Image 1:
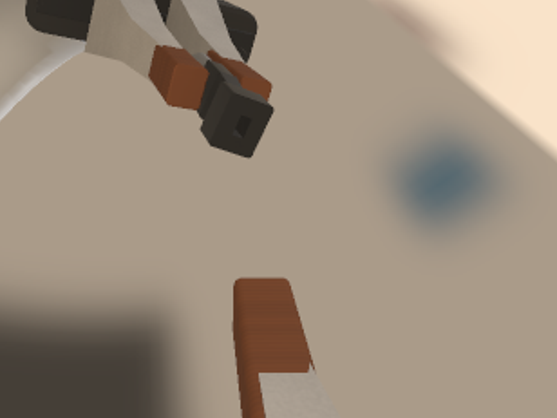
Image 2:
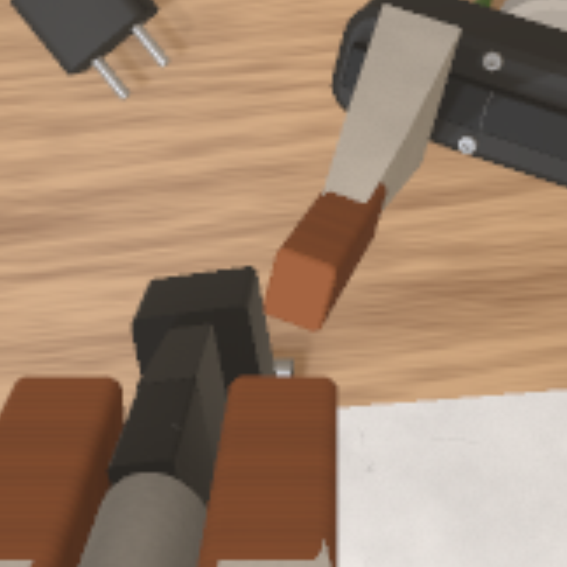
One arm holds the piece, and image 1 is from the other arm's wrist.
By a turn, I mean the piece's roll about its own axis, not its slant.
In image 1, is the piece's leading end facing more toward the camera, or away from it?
toward
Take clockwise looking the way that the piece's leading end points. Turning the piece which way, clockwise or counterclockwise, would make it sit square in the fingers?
clockwise
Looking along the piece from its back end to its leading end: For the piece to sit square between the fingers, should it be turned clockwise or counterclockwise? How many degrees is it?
clockwise, 9°
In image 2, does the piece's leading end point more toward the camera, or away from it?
away
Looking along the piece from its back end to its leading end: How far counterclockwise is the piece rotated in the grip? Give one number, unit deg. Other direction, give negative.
9
